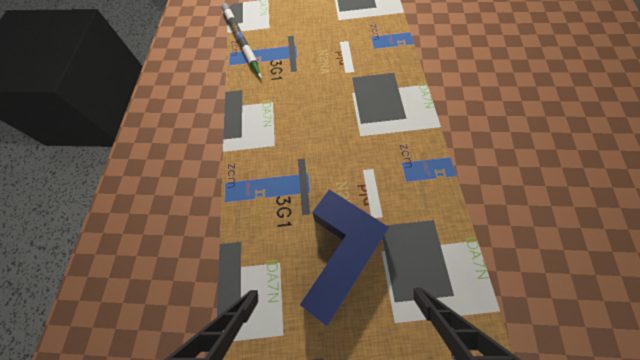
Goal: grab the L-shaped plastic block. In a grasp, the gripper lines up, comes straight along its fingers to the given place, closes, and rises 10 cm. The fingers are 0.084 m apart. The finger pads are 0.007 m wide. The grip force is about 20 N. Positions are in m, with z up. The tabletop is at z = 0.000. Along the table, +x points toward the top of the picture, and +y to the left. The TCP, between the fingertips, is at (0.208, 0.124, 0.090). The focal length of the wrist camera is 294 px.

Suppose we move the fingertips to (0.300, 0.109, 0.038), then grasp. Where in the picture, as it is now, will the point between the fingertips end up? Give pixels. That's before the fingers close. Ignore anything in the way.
(350, 178)

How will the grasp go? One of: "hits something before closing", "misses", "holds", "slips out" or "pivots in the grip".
misses
